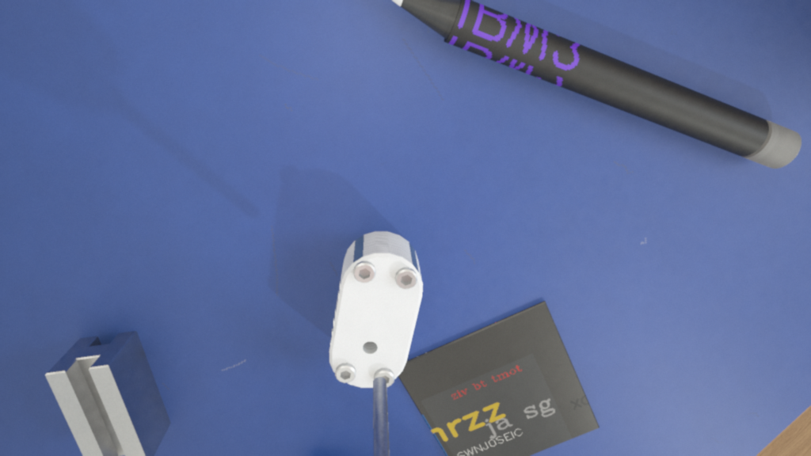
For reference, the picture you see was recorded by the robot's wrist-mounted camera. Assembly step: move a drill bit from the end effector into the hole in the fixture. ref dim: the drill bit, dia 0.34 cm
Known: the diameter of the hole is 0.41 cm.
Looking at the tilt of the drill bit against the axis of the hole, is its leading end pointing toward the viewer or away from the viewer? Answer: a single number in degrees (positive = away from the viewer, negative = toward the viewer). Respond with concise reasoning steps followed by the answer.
Leading end at [379, 381]
20 mm back along its center line: [381, 447]
If it were straight, that would be at [380, 442]
The difference has a component of 5.6 px away from the viewer
At about 3.62 px/mm, that's 5.6 / 3.62 = 1.5 mm
Its rear end leans asin(1.5 / 20) = 4° that way, so its leading end points toward the viewer
Final answer: -4

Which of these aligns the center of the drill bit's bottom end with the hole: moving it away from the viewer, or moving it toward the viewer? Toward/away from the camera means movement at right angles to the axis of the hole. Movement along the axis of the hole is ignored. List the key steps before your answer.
Leading end at [379, 381], hole at [370, 347]
Gap along the axis ≈ 13.3 mm
Pushed straight in, it lands at [379, 349]
Its miss has a component of 2.2 px away from the viewer
Scale that way ≈ 3.08 px/mm
Offset = 2.2 / 3.08 = 0.7 mm
Final answer: Toward
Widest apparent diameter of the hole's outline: 15 px
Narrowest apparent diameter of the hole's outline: 13 px
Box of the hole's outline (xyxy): [362, 341, 377, 354]
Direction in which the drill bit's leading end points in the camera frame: [-0.06, -0.44, 0.90]
